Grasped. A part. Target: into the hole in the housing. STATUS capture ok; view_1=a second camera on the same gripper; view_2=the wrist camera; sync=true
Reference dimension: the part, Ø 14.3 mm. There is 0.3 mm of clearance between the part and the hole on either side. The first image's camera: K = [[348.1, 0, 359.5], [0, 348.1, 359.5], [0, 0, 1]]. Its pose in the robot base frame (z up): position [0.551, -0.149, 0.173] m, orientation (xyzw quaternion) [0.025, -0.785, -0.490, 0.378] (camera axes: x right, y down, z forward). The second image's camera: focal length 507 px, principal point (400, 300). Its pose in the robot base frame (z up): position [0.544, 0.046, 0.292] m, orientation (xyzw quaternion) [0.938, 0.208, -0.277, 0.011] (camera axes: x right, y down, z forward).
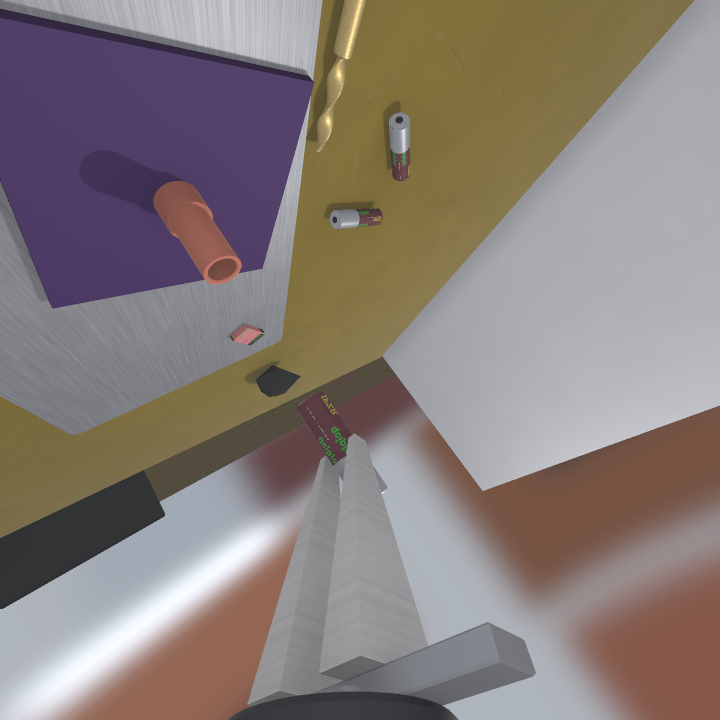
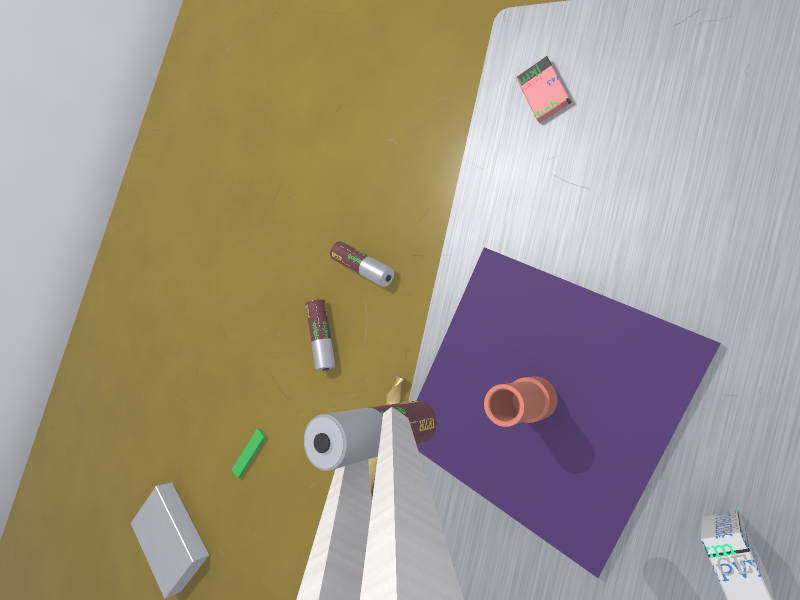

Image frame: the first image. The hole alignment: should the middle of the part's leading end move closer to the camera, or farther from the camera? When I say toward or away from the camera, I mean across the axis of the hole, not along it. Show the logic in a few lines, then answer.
The first image: tip at (310, 400), hole at (223, 270)
The second image: tip at (418, 421), hole at (503, 405)
Let g be the gap along the axis, d the offset away from the first image's camera, and s the offset to the right in the first image
s ≈ 0.8 mm
In the first image it looks 64.9 mm out along the axis: 0.8 g + 0.6 d = 64.9
In the second image it looks -1.0 mm across the axis (down is positive): -0.97 d - 0.22 s = -1.0
Solving: g = 80.5 mm, d = 0.8 mm
Answer: Closer

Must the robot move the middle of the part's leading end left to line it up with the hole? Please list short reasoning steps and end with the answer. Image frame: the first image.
Tip at (310, 400), hole at (223, 270)
Gap along the axis ≈ 80.3 mm
Pushed straight in, it lands at (225, 270)
Its miss has a component of 1.6 px right
Scale that way ≈ 2.02 px/mm
Offset = 1.6 / 2.02 = 0.8 mm
Answer: Yes

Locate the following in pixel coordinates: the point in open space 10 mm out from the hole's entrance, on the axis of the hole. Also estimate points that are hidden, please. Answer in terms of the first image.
(232, 285)

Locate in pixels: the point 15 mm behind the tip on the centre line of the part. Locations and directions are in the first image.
(328, 428)

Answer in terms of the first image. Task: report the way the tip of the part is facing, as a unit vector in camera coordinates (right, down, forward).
[-0.57, -0.79, 0.23]

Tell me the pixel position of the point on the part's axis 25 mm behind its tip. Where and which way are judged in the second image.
(377, 430)

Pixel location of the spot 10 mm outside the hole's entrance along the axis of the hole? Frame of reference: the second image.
(496, 407)

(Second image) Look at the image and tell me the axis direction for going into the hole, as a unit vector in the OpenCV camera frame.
[0.52, 0.10, 0.85]

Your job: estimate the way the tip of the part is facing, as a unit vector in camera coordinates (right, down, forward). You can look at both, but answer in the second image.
[0.52, 0.10, 0.85]

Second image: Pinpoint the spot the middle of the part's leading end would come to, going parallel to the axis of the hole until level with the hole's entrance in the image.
(502, 403)
